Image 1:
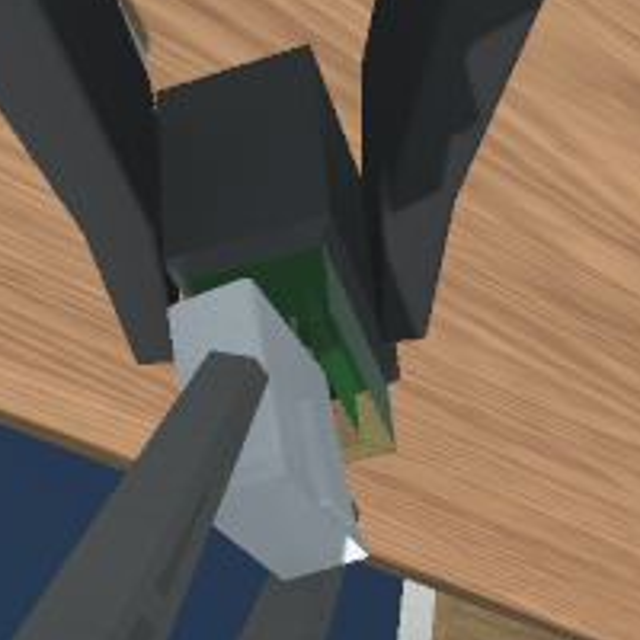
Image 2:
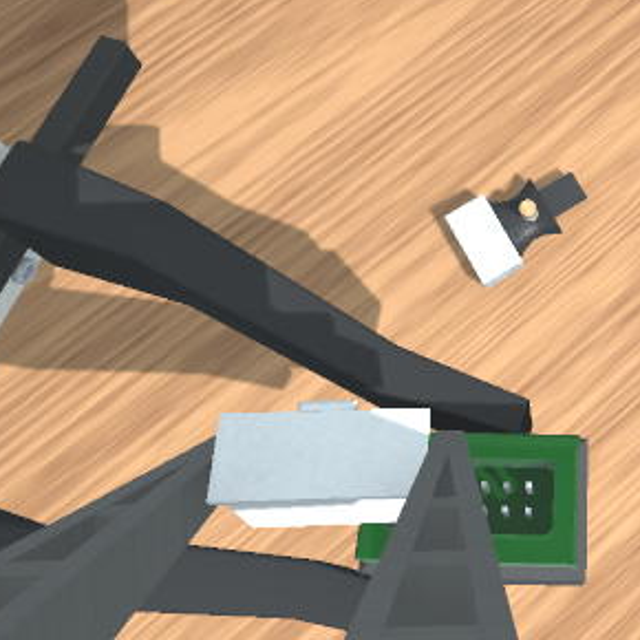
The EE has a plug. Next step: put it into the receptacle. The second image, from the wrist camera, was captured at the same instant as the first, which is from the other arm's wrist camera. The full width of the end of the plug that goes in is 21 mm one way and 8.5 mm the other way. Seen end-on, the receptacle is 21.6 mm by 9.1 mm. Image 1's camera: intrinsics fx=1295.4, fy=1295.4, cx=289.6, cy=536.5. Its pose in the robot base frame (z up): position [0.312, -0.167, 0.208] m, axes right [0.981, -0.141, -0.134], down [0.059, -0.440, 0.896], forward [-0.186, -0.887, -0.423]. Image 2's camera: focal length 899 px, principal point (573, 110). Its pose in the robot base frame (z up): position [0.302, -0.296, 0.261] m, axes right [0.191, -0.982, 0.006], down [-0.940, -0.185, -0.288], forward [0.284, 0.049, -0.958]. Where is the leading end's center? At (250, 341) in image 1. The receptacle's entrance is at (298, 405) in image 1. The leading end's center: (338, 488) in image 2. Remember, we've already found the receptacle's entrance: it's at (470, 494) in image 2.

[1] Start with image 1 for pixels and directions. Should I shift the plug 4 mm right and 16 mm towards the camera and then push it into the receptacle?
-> No. That move goes the wrong way. Tilt the plug's back end 5° left and 5° towards the camera, pivoting on its leading end. Turn it 4° clockwise, as seen from its back end. Shift the plug 4 mm right and 16 mm away from the camera. Then slide it straight in.
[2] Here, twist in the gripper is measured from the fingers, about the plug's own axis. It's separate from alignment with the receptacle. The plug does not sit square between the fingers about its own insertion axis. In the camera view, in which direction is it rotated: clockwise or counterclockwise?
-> Counterclockwise
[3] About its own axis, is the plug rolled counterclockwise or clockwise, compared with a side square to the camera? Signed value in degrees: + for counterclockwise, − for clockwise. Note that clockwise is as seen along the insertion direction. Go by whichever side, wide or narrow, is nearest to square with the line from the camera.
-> 17
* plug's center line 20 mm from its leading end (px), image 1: (284, 526)
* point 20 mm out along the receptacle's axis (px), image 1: (313, 567)
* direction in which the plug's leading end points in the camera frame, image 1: [-0.17, -0.90, 0.39]
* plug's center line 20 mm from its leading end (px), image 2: (323, 454)
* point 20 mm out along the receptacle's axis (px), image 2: (455, 473)
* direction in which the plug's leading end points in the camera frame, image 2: [-0.13, 0.53, 0.84]
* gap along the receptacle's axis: 3 mm
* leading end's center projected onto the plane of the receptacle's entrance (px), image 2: (343, 491)
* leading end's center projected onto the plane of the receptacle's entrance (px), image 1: (248, 318)
